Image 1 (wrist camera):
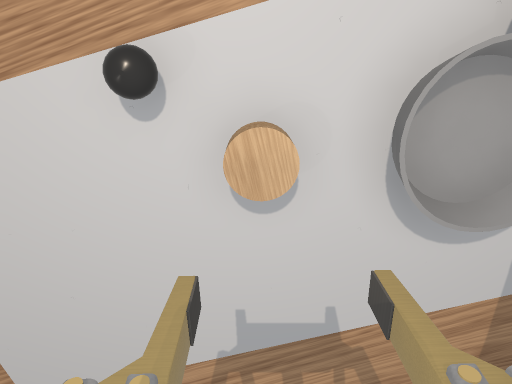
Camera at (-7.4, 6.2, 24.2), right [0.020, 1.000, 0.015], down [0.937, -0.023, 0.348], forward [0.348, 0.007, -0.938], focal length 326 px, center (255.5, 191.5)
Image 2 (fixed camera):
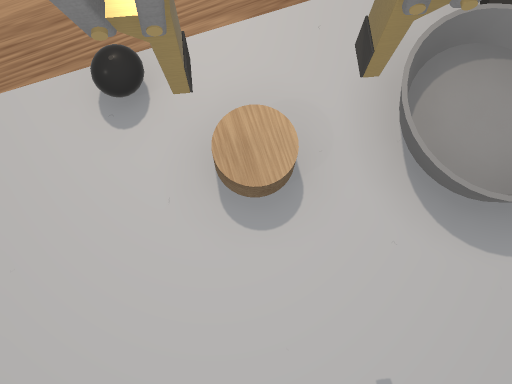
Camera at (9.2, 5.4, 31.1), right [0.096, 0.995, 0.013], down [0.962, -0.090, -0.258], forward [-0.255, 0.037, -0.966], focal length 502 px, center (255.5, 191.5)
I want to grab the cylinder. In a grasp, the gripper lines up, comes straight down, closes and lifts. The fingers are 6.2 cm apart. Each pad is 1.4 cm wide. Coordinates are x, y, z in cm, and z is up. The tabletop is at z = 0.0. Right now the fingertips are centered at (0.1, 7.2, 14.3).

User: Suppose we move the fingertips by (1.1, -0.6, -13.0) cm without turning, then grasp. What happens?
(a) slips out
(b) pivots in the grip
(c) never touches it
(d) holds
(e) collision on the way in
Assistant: a

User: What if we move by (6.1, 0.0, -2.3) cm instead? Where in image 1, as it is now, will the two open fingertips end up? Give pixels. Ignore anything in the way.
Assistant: (216, 363) and (340, 359)

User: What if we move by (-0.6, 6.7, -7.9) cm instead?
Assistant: (333, 195) and (438, 192)

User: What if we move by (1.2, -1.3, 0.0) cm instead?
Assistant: (167, 318) and (331, 313)

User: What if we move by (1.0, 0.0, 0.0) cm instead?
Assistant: (201, 313) and (366, 308)

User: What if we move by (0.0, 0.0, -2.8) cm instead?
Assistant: (209, 251) and (347, 247)

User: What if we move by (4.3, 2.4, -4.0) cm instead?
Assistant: (263, 309) and (380, 306)

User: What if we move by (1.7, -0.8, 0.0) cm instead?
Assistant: (181, 328) and (342, 323)

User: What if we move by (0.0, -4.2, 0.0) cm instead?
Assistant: (84, 294) and (254, 289)
